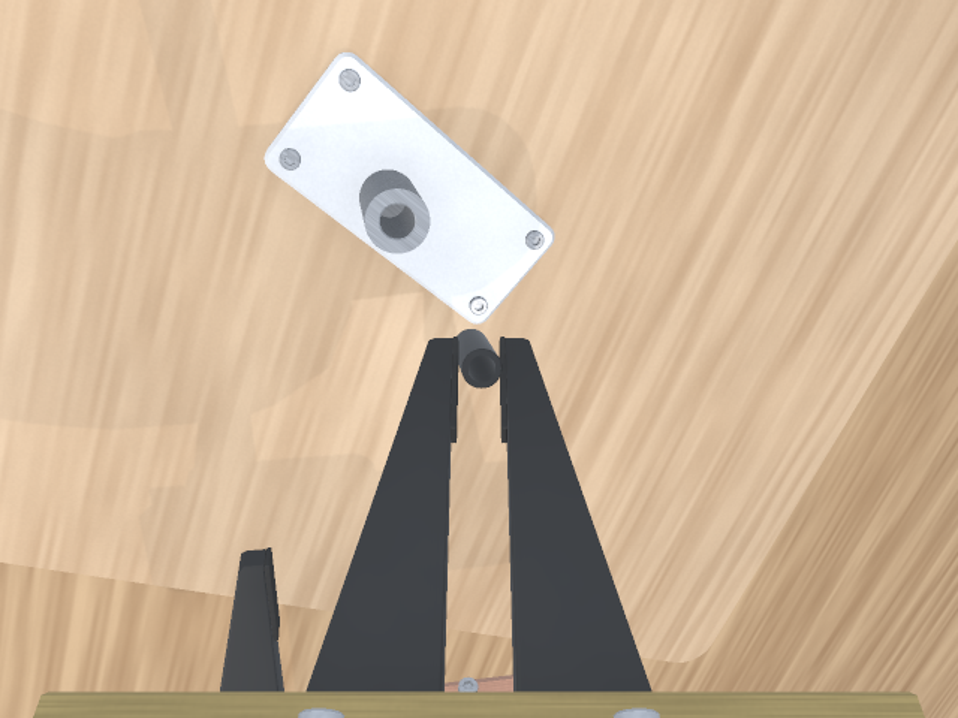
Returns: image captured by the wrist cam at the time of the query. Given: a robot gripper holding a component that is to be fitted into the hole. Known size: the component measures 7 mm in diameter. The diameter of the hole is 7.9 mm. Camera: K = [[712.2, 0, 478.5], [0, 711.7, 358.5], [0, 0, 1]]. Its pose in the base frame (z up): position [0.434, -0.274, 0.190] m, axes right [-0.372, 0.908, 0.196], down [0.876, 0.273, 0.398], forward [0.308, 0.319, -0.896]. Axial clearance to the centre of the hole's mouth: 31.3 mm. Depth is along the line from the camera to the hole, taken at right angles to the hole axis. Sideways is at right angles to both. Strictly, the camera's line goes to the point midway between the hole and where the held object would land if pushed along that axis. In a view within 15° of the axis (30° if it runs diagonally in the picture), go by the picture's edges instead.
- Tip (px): (470, 346)
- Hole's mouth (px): (397, 221)
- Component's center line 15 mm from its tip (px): (478, 361)
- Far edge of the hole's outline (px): (404, 237)
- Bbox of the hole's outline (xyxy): [380, 204, 415, 239]
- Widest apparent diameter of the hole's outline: 35 px
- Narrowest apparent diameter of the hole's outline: 35 px
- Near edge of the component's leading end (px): (463, 330)
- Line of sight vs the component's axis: 12°
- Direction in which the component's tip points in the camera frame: [-0.10, -0.20, 0.97]
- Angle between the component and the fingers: 40°
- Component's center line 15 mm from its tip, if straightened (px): (486, 377)
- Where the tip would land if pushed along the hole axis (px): (446, 296)
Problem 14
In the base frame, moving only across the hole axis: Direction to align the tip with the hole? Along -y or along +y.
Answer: -y
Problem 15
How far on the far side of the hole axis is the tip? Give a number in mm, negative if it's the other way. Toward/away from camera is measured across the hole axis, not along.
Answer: 21.1
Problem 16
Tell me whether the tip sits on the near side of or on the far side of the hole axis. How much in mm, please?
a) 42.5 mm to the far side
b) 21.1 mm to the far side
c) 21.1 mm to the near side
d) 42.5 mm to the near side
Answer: b
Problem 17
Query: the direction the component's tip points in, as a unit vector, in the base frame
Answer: [0.16, 0.17, -0.97]
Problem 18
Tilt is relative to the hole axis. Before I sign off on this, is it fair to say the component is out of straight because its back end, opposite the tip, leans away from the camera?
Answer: No
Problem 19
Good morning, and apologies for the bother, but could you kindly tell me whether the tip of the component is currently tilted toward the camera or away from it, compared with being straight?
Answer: Away
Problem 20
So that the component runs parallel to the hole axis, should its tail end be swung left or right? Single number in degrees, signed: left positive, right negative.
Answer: 0
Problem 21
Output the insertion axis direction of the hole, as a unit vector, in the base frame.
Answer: [0.00, 0.00, -1.00]
